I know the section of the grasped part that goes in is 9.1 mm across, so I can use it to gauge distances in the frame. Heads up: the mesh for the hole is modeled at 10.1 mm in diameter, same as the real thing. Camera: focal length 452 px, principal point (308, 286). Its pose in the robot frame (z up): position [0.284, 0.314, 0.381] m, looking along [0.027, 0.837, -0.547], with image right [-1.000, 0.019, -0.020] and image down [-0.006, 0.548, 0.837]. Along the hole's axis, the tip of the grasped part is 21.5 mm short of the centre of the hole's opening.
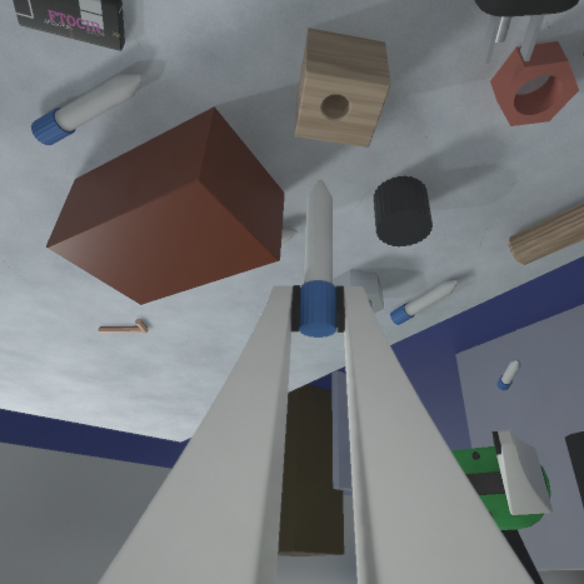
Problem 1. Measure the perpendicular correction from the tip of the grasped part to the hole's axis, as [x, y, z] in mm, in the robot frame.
[-5.5, -15.4, 0.0]

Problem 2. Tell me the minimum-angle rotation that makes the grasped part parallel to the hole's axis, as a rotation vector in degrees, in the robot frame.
[4, 0, 0]

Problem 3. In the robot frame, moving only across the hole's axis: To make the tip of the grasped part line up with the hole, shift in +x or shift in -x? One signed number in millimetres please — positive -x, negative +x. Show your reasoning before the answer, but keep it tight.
Move right ≈ 5.8 mm, along [-1.00, -0.02, 0.00]
Move away from the camera ≈ -15.3 mm, along [-0.02, 1.00, 0.00]
x: 5.8 × -1.0 + -15.3 × -0.02 = -5.5 mm
So: 5.5

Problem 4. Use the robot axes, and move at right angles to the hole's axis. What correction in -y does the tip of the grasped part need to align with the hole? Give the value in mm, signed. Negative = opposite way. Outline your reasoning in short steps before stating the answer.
Move right ≈ 5.8 mm, along [-1.00, -0.02, 0.00]
Move away from the camera ≈ -15.3 mm, along [-0.02, 1.00, 0.00]
y: 5.8 × -0.02 + -15.3 × 1.0 = -15.4 mm
So: 15.4

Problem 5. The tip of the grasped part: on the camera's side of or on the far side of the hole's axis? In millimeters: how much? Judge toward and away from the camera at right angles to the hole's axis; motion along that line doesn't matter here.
far side, 15.3 mm

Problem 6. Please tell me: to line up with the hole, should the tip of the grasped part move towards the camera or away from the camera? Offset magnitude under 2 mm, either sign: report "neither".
towards

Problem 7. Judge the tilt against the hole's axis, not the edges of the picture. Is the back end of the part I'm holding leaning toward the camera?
No.

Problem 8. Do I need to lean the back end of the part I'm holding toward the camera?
Yes.

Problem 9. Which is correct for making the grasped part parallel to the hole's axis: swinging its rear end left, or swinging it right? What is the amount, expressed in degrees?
0 degrees
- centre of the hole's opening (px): (335, 107)
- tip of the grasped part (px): (320, 181)
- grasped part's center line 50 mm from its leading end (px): (318, 304)
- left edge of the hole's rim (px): (321, 107)
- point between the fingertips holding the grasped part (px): (318, 293)
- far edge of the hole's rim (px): (335, 119)
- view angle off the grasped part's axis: 48 degrees
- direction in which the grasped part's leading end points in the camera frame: [0.03, -0.87, 0.49]
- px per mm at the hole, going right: 2.8
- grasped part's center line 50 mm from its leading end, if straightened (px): (319, 298)
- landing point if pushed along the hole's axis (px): (320, 142)
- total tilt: 4 degrees
